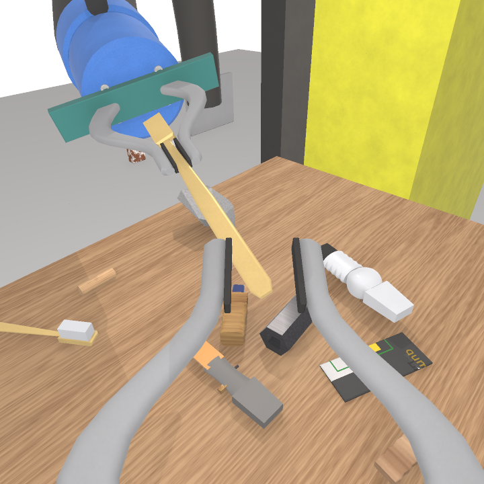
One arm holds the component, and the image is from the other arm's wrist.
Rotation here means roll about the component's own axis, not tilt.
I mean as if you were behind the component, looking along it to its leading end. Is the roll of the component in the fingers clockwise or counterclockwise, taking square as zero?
Clockwise
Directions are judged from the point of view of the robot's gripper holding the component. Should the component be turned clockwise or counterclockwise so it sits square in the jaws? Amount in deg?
Counterclockwise, 13°
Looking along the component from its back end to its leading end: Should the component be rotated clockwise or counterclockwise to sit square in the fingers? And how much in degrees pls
Counterclockwise, 13°
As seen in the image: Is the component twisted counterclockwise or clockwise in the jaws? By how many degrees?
Counterclockwise, 13°
